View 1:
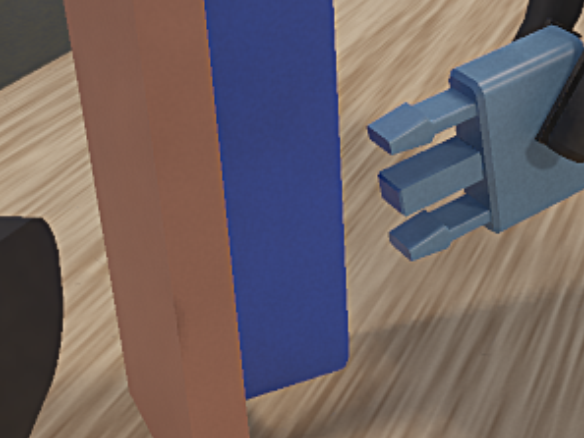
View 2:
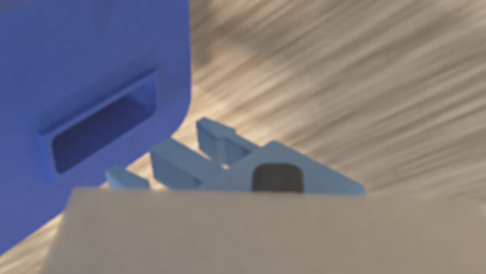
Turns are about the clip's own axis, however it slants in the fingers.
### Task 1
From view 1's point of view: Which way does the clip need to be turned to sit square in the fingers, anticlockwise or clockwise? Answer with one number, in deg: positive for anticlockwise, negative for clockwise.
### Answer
1

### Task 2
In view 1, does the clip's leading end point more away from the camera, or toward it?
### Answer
Toward
